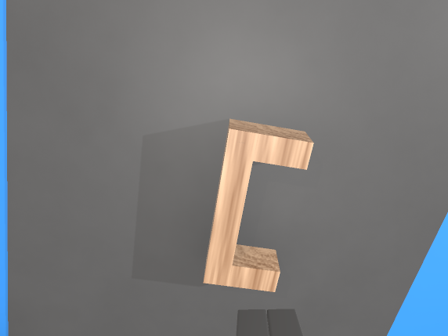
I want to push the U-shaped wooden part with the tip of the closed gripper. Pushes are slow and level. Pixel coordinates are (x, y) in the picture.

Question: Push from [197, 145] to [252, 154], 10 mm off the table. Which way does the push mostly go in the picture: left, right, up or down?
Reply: right

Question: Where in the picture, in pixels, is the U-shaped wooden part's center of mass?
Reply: [242, 207]

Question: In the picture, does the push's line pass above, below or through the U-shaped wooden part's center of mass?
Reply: Above it

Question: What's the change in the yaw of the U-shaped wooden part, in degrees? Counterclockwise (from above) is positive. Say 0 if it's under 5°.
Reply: -22
